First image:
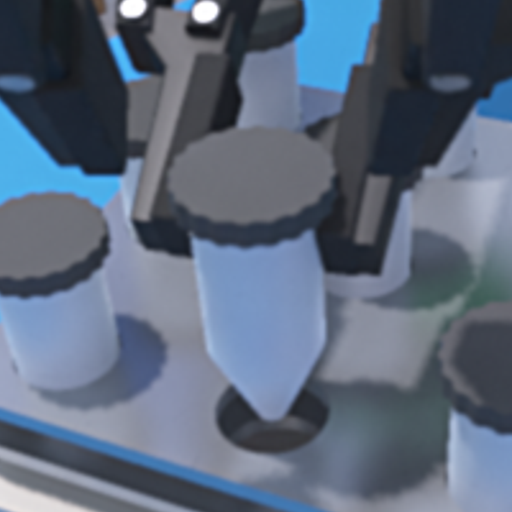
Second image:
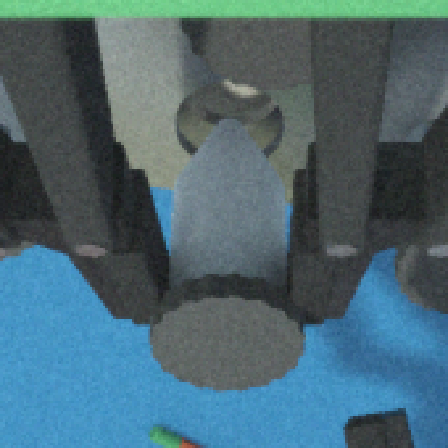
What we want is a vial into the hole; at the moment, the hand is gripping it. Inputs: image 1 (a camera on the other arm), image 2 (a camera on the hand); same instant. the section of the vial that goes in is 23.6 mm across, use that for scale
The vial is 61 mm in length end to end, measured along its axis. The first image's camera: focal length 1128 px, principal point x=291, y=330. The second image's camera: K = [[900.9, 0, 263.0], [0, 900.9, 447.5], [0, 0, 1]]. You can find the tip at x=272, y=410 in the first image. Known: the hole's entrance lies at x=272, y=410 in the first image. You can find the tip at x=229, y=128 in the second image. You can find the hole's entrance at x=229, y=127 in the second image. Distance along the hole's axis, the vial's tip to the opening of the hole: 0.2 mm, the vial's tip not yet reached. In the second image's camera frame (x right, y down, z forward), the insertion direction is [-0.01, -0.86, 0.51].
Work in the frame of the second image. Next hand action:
It's lined up and straight, so guide it straight in.

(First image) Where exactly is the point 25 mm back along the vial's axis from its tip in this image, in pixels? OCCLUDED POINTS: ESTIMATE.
x=264, y=323

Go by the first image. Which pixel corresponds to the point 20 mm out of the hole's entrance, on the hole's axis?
x=265, y=342

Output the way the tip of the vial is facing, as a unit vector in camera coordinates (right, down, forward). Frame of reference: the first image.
[0.05, 0.73, 0.68]

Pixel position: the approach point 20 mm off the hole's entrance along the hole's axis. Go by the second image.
x=228, y=191

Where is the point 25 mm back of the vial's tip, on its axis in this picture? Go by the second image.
x=229, y=209

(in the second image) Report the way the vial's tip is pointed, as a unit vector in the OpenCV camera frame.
[-0.01, -0.86, 0.51]

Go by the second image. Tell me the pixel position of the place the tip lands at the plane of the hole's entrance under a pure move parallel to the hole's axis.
x=229, y=127

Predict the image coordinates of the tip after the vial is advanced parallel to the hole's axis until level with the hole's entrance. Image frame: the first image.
x=272, y=410
